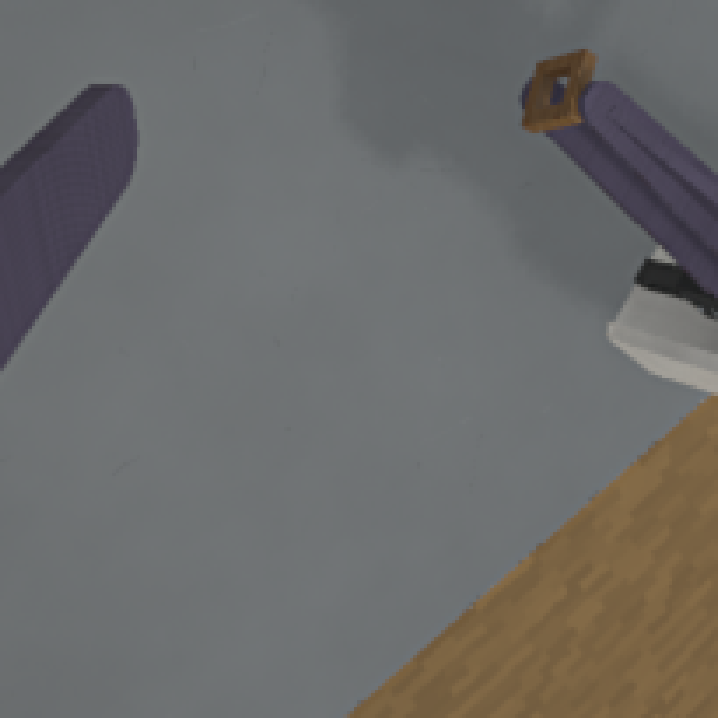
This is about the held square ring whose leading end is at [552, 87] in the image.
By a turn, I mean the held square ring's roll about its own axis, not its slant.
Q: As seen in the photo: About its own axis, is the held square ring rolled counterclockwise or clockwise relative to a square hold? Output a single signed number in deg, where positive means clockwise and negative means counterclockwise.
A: -15

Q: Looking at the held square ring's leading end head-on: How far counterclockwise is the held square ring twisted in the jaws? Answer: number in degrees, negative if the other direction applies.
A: 15

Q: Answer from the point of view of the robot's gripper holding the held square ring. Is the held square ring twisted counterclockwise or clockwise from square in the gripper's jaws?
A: Clockwise
